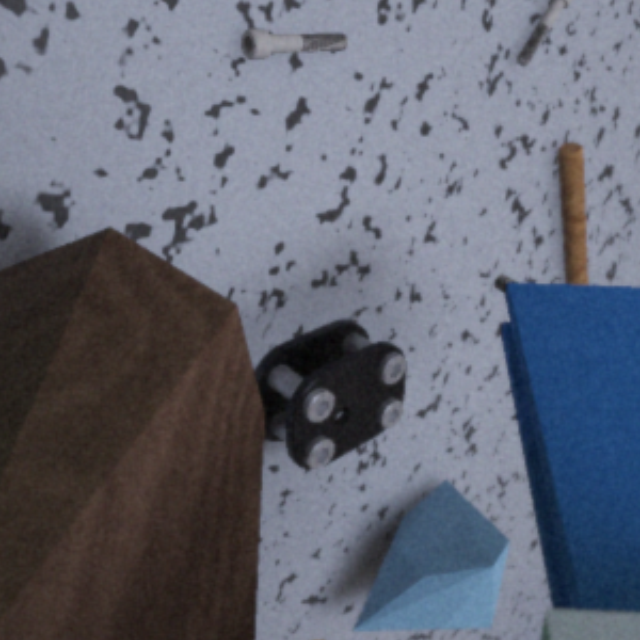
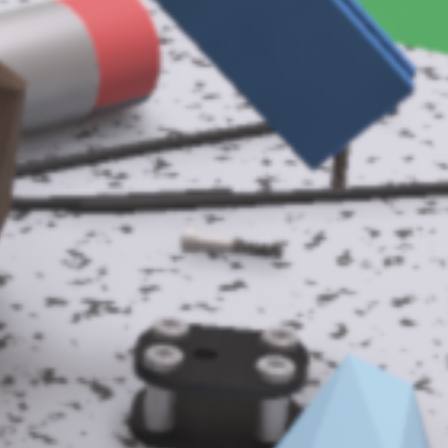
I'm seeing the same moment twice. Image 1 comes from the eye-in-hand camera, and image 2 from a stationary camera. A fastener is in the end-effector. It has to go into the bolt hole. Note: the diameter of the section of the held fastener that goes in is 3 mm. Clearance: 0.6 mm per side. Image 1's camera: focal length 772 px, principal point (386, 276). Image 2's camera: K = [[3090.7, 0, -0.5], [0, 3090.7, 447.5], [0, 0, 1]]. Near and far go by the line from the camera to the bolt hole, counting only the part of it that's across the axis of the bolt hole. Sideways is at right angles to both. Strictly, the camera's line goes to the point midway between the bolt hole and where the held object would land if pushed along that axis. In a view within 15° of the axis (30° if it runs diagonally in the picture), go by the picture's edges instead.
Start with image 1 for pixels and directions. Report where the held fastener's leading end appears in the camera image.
(498, 280)
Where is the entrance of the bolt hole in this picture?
(343, 416)
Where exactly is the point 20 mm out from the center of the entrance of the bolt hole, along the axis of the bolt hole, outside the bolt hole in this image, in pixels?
(415, 467)
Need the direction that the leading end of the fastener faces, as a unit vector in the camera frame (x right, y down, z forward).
[-0.68, -0.43, 0.59]
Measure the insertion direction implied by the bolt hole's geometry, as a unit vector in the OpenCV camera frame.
[-0.69, -0.35, 0.64]
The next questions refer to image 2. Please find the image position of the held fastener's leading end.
(338, 185)
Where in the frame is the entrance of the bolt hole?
(205, 354)
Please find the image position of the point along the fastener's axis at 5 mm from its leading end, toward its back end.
(340, 160)
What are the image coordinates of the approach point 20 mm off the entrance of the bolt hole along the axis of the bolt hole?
(213, 248)
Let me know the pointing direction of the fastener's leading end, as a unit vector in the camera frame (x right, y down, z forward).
[-0.03, 0.82, 0.57]
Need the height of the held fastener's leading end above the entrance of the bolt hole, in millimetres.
19.6 mm
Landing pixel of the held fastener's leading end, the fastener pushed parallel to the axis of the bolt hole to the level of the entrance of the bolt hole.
(328, 286)
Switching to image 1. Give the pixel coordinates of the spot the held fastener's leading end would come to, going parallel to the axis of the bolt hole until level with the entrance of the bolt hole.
(419, 245)
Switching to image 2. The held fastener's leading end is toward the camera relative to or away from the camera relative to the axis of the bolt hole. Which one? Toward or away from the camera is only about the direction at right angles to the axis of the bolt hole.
away
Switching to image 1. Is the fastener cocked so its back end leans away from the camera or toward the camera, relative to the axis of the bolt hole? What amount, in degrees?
Can't tell exactly from this view: somewhere between 28.0° toward and 13.0° away. A closer look or another angle would help.
